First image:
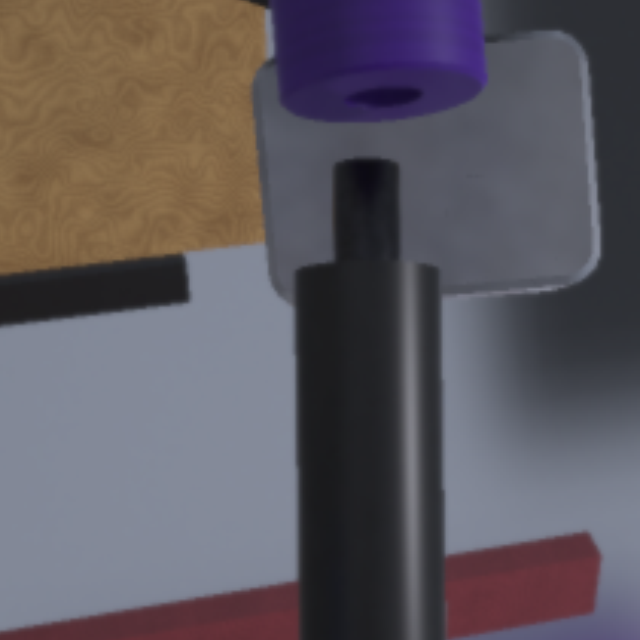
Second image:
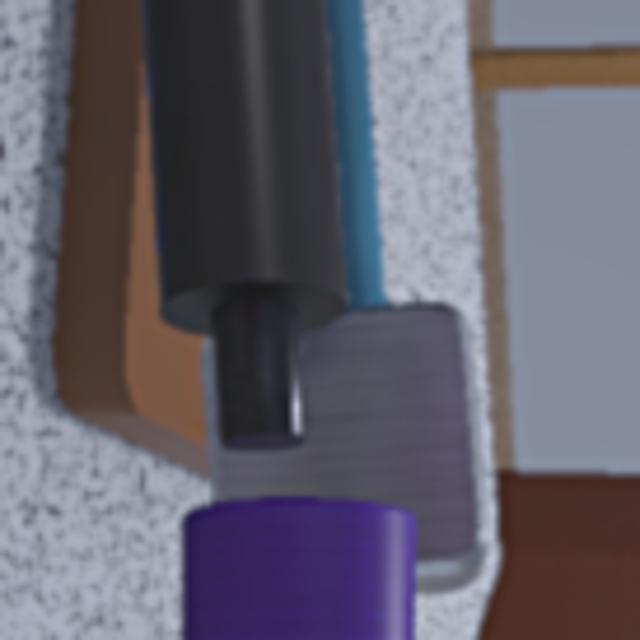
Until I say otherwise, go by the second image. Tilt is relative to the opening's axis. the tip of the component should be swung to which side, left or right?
left
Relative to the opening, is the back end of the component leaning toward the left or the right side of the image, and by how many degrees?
Toward the left side, 4 degrees
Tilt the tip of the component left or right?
Left
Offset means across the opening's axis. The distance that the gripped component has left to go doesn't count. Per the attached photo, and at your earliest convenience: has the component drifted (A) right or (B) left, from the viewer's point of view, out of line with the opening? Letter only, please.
B
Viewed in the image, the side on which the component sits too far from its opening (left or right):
Left
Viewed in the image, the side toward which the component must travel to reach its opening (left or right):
Right
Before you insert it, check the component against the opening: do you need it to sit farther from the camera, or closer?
Farther
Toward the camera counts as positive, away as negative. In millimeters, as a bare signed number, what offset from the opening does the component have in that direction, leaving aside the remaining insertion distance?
7
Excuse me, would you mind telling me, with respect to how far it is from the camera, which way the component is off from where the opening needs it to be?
Too near the camera
